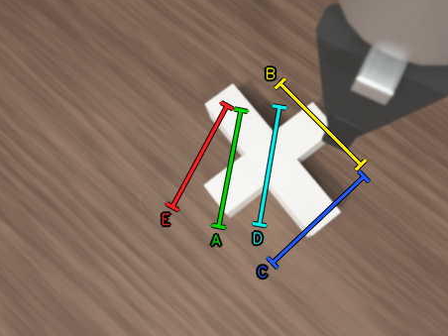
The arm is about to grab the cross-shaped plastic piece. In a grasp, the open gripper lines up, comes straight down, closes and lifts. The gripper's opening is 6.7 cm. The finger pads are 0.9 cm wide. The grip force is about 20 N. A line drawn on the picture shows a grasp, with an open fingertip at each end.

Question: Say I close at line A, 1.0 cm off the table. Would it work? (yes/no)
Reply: no
